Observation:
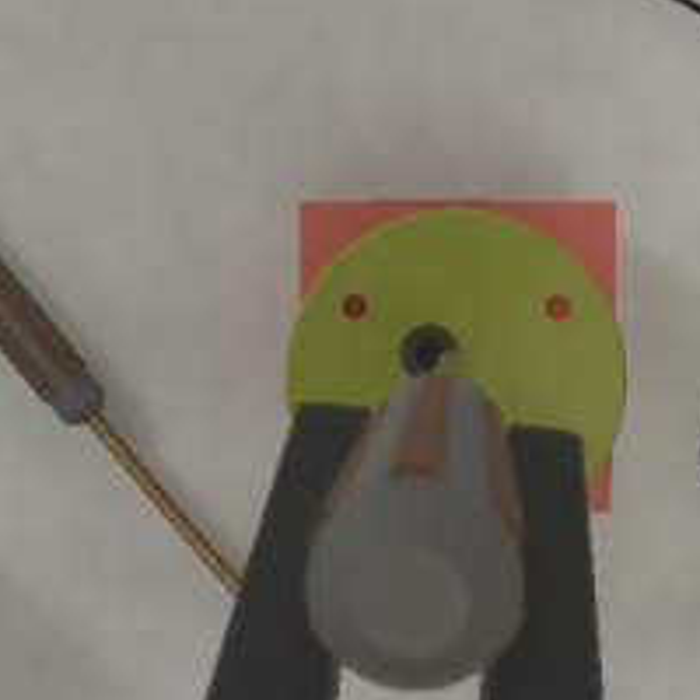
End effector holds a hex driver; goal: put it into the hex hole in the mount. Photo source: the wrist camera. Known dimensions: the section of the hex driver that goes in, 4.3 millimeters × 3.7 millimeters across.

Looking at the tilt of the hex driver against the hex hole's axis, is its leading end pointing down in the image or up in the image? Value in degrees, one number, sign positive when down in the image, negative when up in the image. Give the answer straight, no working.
1
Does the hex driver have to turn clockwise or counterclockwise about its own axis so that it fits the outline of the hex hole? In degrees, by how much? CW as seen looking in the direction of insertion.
Can't tell exactly from this view: probably between 14 degrees clockwise and 18 degrees counterclockwise. A closer look or another angle would help.
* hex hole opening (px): (429, 354)
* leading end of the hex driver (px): (450, 361)
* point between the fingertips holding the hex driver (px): (438, 434)
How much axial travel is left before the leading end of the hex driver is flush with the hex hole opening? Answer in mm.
Unclear when looking along the axis: roughly 0 to 22 mm. A side view would settle it.
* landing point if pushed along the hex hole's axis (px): (450, 357)
